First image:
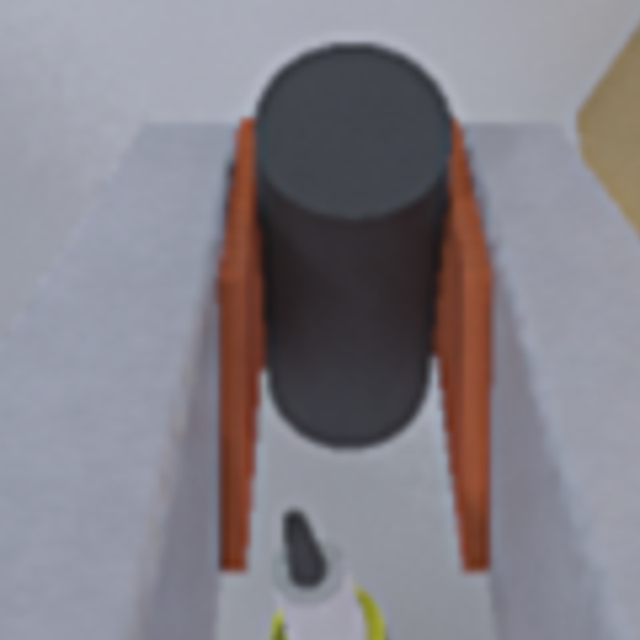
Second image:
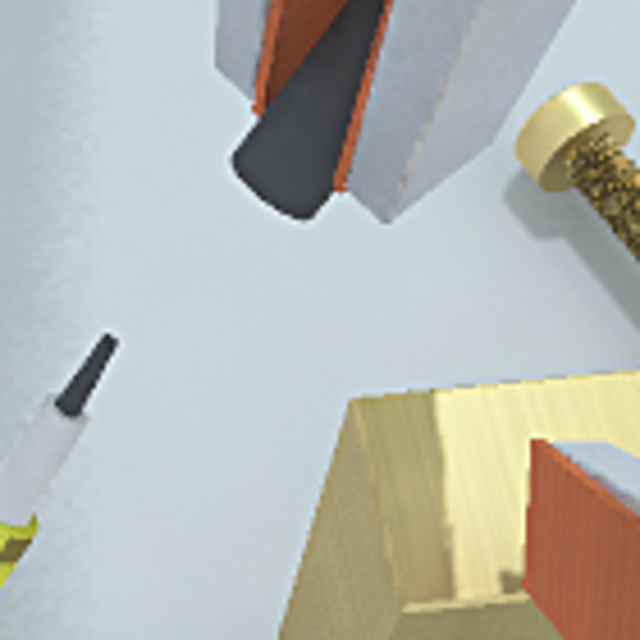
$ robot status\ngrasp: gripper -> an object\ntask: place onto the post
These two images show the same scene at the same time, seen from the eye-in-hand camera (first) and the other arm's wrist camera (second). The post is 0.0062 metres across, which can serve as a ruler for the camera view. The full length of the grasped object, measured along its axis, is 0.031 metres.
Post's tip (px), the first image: (294, 521)
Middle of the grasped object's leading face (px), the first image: (348, 374)
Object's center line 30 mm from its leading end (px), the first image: (352, 138)
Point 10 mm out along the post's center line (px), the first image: (278, 468)
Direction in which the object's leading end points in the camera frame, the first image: [0.00, 0.54, 0.84]
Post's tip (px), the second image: (111, 339)
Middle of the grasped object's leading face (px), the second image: (270, 188)
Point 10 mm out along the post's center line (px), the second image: (157, 265)
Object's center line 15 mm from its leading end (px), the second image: (363, 68)
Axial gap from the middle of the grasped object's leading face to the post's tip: 24.0 mm
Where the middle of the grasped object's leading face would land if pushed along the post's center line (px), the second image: (151, 372)
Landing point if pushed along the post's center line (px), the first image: (377, 512)

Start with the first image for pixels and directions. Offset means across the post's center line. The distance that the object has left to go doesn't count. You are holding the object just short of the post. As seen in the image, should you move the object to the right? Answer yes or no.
No

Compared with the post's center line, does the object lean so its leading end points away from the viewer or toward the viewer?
Away

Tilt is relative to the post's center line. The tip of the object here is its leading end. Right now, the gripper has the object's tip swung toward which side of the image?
Left

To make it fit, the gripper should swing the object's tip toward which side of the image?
Right

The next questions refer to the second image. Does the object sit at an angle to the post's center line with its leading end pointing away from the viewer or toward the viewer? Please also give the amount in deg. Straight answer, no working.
Away, 2.4 degrees

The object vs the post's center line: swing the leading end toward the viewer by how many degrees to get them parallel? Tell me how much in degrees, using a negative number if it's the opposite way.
2.4
